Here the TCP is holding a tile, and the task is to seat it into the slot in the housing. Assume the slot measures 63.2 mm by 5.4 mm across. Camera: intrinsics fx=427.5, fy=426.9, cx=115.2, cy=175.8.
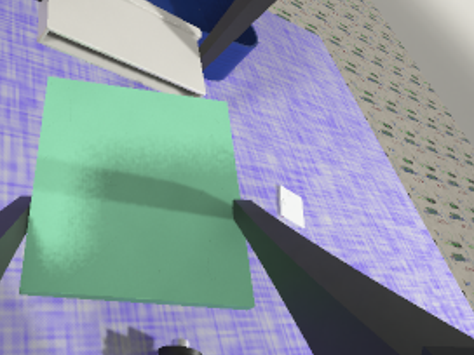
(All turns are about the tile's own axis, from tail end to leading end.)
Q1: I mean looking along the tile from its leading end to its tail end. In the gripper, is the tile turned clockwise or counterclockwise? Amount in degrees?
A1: counterclockwise, 11 degrees
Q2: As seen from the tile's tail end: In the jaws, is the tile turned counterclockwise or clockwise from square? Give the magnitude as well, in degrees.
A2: clockwise, 11 degrees
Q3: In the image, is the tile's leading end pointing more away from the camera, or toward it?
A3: away
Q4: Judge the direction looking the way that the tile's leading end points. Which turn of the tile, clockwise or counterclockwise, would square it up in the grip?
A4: counterclockwise
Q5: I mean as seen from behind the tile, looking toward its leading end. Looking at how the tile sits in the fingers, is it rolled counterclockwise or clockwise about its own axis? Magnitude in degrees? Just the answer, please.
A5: clockwise, 11 degrees
